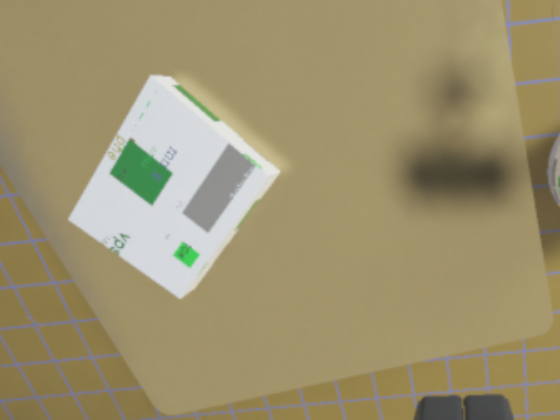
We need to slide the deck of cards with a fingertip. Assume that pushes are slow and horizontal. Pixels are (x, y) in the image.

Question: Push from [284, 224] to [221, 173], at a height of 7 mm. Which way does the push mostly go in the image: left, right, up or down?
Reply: left

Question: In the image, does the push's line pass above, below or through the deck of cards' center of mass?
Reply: Above it

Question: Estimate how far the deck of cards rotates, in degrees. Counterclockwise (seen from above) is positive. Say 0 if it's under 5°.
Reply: 28
